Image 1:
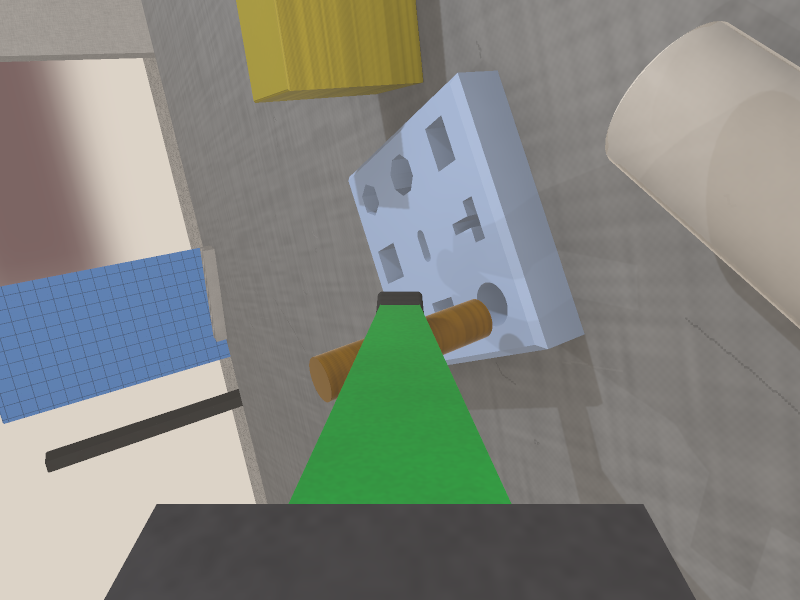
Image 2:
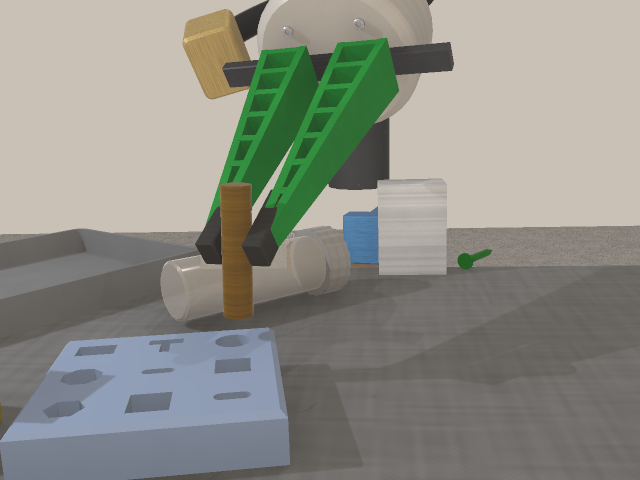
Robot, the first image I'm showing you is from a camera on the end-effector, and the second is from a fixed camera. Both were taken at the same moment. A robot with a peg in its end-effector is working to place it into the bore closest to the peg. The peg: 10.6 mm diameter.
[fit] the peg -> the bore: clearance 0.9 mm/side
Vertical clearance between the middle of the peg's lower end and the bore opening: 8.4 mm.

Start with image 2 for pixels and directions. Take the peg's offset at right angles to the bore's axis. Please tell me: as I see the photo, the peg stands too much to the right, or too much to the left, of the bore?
Too much to the right
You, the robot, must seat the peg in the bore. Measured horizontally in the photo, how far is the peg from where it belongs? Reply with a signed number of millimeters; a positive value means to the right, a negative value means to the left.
+2.4 mm
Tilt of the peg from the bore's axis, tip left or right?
left
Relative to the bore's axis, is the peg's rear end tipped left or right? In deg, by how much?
right, 2°
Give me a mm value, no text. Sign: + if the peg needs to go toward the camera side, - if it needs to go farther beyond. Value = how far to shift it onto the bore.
3.5
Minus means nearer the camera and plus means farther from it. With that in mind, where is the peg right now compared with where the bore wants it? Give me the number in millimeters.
+3.5 mm
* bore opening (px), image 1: (491, 304)
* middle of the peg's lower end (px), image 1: (478, 318)
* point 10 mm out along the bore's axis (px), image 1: (463, 313)
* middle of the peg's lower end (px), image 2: (238, 314)
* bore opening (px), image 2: (233, 340)
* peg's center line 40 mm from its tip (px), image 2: (236, 203)
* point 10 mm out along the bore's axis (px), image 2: (231, 313)
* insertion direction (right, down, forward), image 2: [0.03, 0.98, 0.20]
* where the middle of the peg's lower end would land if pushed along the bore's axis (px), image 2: (239, 336)
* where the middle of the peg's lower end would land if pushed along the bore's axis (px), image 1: (502, 310)
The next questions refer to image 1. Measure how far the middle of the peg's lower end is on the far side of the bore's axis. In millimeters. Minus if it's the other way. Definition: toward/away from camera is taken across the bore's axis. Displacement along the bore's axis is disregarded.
-3.5
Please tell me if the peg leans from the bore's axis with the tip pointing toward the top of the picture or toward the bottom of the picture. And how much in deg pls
up, 2°
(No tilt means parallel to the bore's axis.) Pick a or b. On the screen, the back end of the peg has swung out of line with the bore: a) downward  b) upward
a
